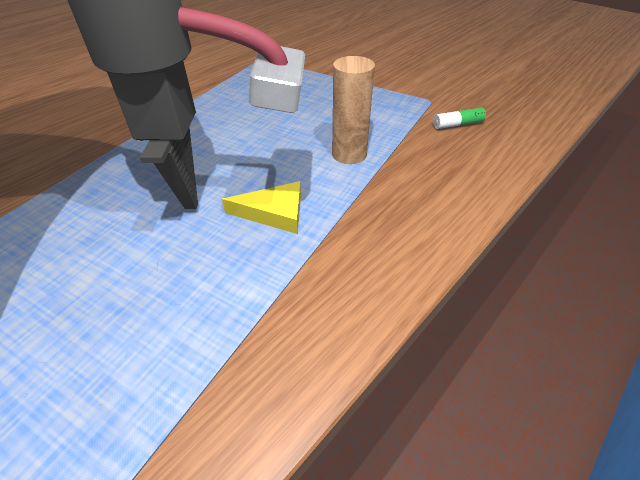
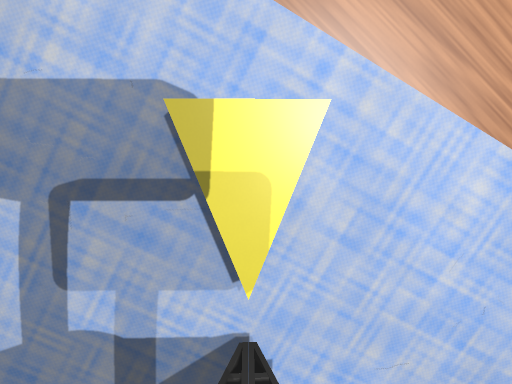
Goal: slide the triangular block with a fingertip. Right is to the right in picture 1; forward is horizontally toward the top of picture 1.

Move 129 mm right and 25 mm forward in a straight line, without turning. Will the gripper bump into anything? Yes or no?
Yes
